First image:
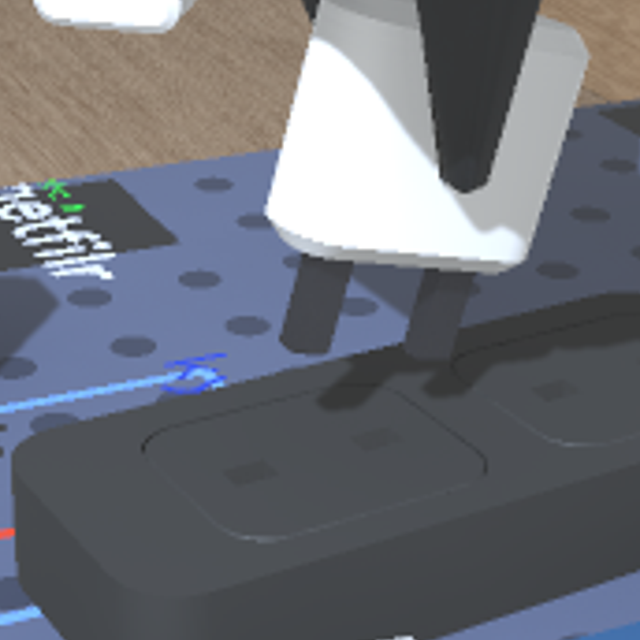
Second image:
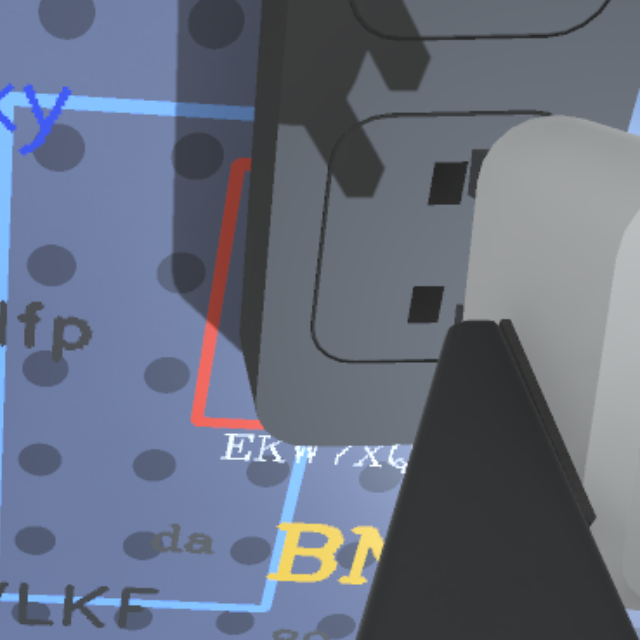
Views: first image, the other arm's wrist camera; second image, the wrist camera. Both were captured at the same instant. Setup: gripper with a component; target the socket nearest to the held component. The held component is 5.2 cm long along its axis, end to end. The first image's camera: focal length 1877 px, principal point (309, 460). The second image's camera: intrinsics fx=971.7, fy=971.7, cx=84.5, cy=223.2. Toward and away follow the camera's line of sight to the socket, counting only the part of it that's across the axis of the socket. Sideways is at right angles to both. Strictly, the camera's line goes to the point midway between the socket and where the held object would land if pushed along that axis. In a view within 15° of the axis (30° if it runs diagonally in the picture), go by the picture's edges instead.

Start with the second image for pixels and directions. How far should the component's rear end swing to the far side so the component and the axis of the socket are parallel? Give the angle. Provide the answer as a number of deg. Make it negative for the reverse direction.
+12
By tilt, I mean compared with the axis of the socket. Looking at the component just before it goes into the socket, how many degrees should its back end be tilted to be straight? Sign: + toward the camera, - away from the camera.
-12°
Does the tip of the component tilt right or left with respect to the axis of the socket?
Left
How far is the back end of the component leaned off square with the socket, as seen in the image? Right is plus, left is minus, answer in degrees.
9°
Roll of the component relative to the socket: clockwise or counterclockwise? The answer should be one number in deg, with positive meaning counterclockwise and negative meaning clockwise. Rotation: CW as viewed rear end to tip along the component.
-1
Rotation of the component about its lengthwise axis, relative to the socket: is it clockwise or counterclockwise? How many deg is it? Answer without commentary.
1° clockwise
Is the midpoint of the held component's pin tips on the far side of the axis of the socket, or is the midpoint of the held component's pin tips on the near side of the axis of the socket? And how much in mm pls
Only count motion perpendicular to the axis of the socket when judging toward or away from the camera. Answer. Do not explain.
7.3 mm to the near side
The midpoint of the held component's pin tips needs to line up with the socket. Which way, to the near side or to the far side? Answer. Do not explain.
Far side
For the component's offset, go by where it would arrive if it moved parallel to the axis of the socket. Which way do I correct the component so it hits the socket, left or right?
left
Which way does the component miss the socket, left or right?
right
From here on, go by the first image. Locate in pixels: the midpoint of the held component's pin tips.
(364, 353)
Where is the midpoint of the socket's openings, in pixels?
(314, 455)
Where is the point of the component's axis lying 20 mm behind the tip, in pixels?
(401, 225)
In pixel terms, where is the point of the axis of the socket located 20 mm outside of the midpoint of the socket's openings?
(319, 334)
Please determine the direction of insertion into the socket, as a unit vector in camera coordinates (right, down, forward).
[-0.03, 0.87, 0.49]
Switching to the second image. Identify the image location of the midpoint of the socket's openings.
(436, 246)
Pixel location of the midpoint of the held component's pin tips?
(474, 249)
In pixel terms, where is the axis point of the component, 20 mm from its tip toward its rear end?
(540, 297)
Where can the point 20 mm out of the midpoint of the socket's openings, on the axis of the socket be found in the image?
(481, 321)
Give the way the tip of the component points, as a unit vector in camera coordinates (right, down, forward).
[0.00, -0.26, 0.97]
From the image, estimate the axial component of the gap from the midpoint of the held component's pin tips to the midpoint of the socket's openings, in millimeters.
14.7
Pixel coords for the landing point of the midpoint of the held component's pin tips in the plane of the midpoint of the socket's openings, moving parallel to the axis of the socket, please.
(441, 198)
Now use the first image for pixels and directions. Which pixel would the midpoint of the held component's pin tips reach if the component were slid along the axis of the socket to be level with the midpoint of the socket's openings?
(360, 440)
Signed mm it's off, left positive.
-6.8 mm
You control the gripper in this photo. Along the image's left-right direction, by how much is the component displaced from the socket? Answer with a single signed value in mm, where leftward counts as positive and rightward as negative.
-6.8 mm
